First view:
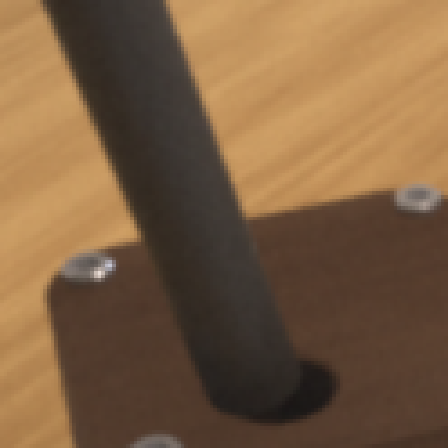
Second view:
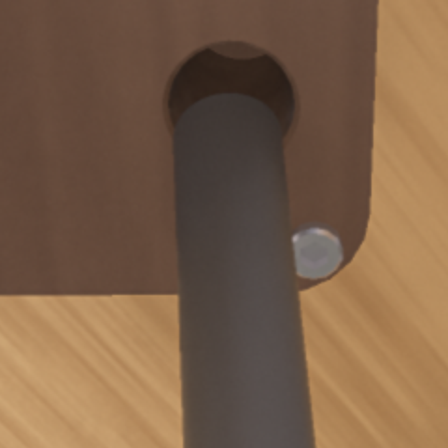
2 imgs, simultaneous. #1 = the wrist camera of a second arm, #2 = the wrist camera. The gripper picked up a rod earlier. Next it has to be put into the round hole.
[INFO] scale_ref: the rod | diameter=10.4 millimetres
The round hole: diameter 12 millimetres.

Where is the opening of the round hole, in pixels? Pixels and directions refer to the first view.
(279, 387)
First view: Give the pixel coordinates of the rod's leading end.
(253, 381)
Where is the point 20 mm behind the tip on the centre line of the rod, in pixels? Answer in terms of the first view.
(199, 243)
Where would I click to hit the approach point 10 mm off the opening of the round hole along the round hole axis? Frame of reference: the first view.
(270, 311)
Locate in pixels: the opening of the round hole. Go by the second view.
(231, 108)
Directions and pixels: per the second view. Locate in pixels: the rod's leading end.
(227, 139)
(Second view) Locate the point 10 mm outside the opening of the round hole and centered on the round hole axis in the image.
(226, 156)
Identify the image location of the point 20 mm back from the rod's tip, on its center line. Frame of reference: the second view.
(237, 284)
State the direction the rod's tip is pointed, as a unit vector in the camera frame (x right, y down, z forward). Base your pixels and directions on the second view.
[-0.03, -0.79, 0.61]
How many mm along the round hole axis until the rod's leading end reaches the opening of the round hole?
1 mm
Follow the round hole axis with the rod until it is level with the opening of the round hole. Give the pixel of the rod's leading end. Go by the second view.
(227, 133)
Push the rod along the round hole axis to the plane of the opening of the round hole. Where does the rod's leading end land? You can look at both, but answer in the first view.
(254, 390)
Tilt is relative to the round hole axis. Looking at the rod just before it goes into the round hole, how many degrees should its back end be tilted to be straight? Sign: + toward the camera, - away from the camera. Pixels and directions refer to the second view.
+10.9°
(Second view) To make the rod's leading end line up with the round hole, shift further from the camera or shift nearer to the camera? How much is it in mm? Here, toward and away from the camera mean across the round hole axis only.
3 mm nearer
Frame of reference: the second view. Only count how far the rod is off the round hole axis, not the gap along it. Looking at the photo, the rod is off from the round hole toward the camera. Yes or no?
No
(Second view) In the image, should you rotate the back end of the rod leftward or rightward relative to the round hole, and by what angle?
Leftward, 6.3°
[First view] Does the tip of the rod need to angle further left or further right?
Further left
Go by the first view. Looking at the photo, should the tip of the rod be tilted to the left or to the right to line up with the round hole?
To the left.
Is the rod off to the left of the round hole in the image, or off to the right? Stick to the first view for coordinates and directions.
It's off to the left.
